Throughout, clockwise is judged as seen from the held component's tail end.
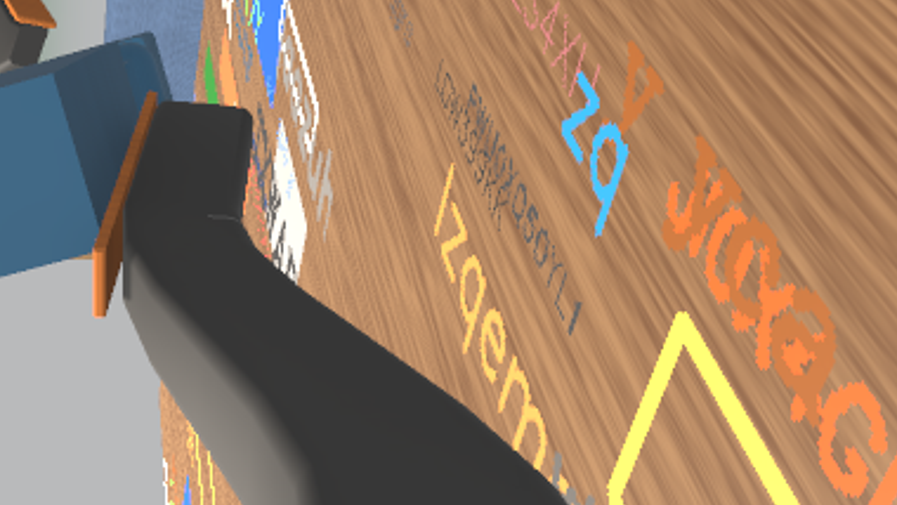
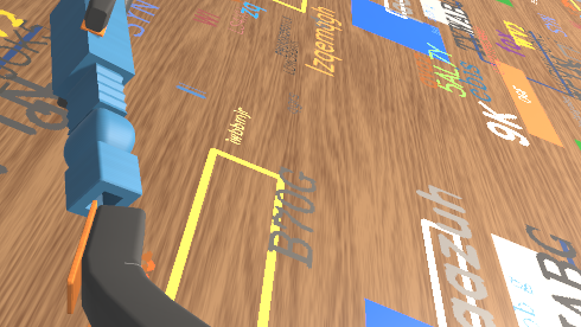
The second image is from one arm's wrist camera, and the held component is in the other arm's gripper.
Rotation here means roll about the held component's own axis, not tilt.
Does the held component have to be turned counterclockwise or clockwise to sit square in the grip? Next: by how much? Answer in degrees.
19.5 degrees clockwise
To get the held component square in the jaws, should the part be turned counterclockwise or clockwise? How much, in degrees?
19.5 degrees clockwise
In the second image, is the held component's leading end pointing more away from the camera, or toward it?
Toward
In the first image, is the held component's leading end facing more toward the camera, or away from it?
Away
